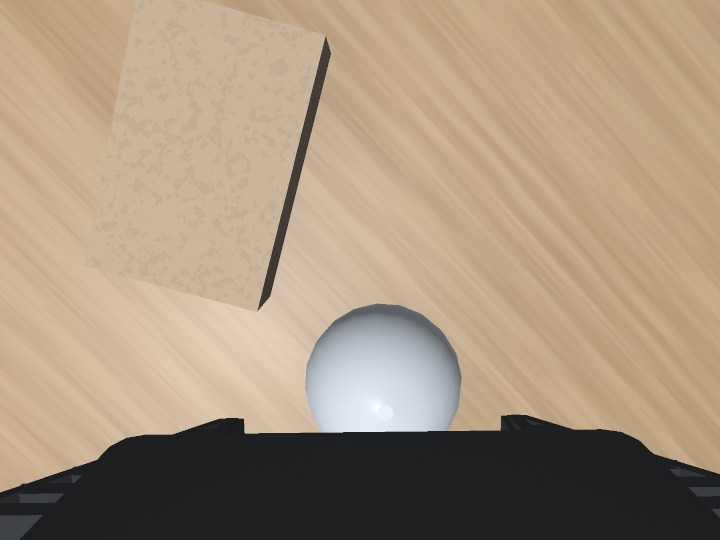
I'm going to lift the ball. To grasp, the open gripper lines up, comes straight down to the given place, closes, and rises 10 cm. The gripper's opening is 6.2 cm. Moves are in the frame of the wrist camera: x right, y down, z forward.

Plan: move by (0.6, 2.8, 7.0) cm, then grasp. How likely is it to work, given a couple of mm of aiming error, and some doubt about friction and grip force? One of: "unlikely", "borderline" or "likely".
unlikely

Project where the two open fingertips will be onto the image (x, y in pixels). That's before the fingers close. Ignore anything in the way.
(300, 453) and (469, 451)

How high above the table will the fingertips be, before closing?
1.5 cm

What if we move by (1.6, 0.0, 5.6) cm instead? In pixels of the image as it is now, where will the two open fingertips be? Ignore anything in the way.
(326, 384) and (507, 382)

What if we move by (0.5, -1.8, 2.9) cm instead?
(283, 343) and (494, 340)

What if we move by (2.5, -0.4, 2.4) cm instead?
(348, 395) and (567, 392)

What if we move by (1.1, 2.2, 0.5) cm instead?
(292, 512) and (539, 510)

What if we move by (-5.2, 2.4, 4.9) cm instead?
(117, 460) and (303, 458)

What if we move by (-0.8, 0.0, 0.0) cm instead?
(211, 431) and (467, 428)

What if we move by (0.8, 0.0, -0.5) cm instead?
(275, 437) and (541, 434)

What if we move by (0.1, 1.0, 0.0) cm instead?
(250, 470) and (505, 468)
